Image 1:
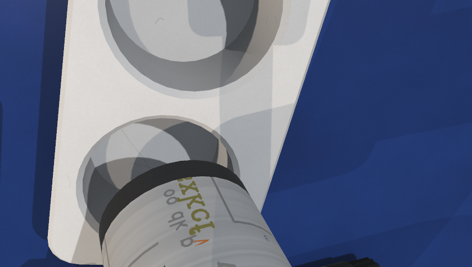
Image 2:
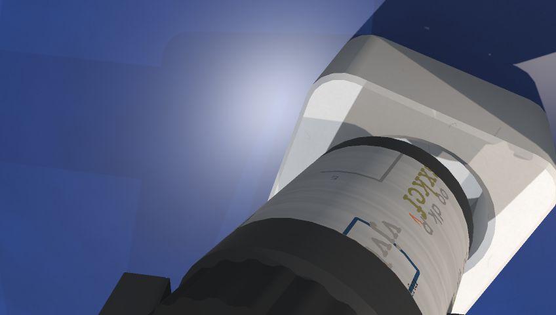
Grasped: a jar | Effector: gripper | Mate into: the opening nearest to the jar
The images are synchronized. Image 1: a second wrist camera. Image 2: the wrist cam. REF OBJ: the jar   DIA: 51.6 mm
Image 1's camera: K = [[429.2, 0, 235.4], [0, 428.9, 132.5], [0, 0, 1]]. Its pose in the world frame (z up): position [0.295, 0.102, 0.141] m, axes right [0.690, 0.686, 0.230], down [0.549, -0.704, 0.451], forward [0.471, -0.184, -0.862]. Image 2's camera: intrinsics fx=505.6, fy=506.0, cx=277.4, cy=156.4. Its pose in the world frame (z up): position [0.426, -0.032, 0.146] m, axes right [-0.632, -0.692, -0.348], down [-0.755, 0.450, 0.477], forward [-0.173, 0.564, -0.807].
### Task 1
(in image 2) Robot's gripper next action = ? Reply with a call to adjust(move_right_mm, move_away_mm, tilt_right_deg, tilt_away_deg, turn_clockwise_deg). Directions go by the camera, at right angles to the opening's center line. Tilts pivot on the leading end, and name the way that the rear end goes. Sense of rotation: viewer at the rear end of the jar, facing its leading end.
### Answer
adjust(4.0, 5.5, 8, 7, 0)
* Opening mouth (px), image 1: (161, 188)
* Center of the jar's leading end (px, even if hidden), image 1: (176, 217)
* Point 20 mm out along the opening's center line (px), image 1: (167, 224)
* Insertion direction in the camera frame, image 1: [-0.23, -0.45, 0.86]
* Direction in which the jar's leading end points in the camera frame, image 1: [-0.35, -0.54, 0.76]
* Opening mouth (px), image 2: (397, 216)
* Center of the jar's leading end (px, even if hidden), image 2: (383, 216)
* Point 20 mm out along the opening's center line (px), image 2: (386, 256)
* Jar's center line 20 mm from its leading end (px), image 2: (361, 248)
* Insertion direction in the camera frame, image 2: [0.35, -0.48, 0.81]
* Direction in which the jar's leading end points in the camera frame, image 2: [0.46, -0.33, 0.82]
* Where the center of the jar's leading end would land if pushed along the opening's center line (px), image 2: (388, 198)
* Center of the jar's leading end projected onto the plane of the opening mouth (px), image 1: (173, 200)

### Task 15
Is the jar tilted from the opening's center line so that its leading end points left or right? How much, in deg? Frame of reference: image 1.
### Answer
7° left

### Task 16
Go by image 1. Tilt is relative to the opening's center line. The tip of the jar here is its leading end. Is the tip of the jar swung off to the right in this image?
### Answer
No.
